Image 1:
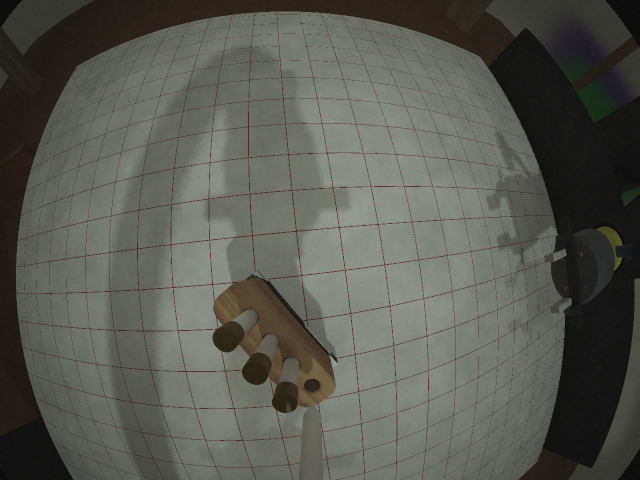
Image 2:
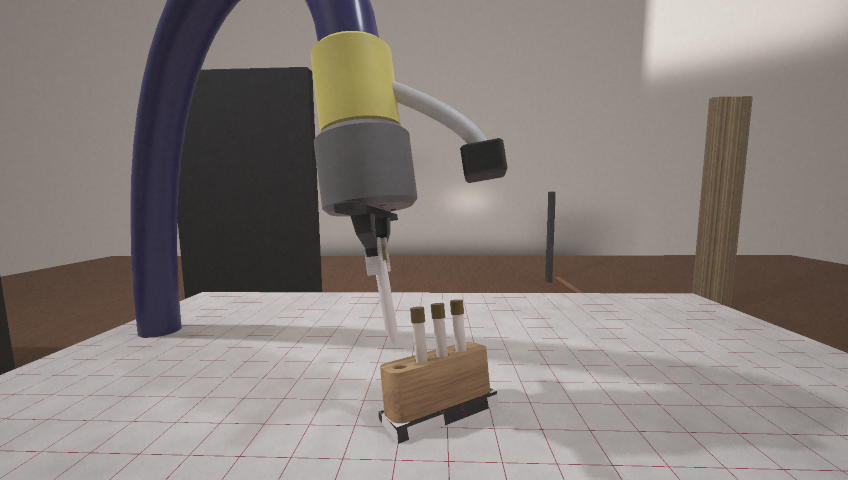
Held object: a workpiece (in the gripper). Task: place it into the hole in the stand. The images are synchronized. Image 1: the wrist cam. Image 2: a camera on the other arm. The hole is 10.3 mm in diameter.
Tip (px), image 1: (312, 406)
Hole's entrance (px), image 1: (312, 386)
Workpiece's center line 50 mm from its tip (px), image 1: (311, 475)
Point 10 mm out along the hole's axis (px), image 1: (312, 394)
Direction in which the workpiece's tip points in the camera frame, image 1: [0.01, -0.03, 1.00]
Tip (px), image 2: (393, 343)
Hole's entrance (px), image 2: (400, 366)
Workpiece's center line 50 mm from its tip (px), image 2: (383, 280)
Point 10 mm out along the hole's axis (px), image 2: (399, 353)
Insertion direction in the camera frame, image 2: [0.09, 1.00, -0.01]
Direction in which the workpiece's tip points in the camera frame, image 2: [0.17, 0.98, -0.05]
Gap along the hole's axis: 19 mm
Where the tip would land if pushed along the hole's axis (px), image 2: (395, 366)
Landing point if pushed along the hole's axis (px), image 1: (312, 390)
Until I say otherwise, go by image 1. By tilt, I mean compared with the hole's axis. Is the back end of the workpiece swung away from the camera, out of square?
Yes
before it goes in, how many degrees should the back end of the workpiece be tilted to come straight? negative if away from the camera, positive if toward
+5°
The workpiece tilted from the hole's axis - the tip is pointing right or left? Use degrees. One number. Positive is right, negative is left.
1
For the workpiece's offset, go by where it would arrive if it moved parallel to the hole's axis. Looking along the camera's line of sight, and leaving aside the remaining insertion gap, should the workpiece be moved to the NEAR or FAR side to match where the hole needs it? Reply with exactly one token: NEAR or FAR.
NEAR
